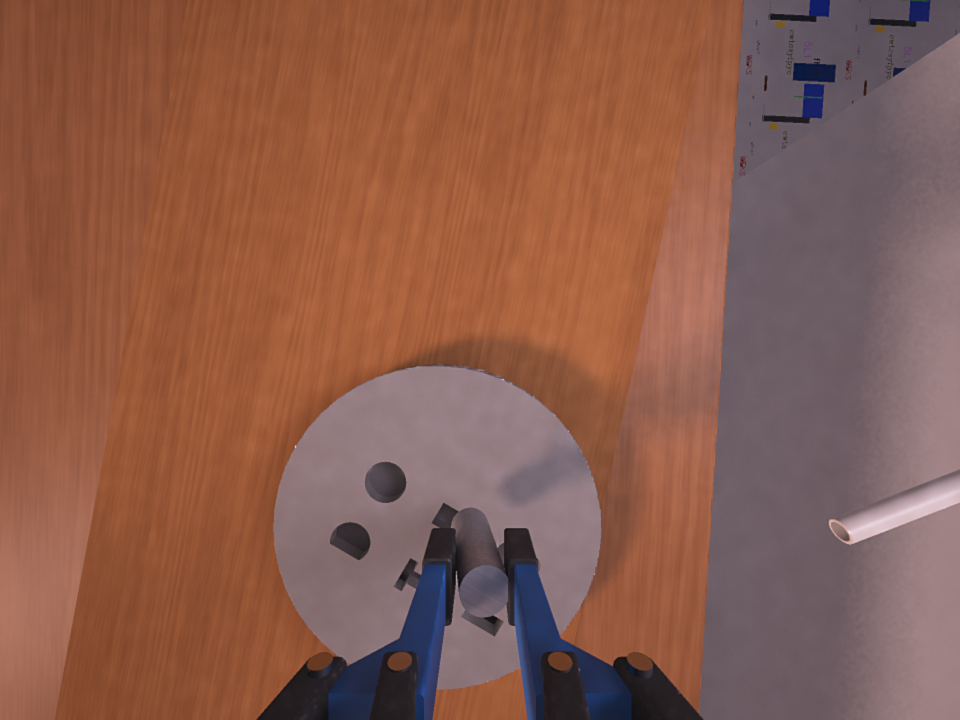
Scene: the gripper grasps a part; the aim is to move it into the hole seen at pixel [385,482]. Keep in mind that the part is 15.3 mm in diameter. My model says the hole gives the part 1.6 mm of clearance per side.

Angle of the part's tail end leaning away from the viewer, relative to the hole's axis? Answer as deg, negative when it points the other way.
-4

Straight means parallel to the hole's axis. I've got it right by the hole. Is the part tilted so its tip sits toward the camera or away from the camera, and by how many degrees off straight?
Tip away from the camera, 4°

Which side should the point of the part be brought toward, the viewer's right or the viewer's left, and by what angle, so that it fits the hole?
The viewer's right, 6°

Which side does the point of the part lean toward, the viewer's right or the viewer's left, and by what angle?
The viewer's left, 6°

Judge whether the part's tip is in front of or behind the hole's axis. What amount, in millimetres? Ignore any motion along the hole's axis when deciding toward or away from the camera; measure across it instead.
0.0 mm

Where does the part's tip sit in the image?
[469, 526]

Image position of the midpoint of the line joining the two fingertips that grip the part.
[480, 555]

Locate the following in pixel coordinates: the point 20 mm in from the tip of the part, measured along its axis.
[475, 550]

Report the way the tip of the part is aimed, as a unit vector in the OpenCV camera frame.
[-0.13, 0.00, 0.99]

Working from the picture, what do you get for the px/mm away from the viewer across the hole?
2.2

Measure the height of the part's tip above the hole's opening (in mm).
13.8 mm

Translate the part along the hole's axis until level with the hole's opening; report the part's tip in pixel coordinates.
[470, 512]

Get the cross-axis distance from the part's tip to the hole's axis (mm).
40.1 mm
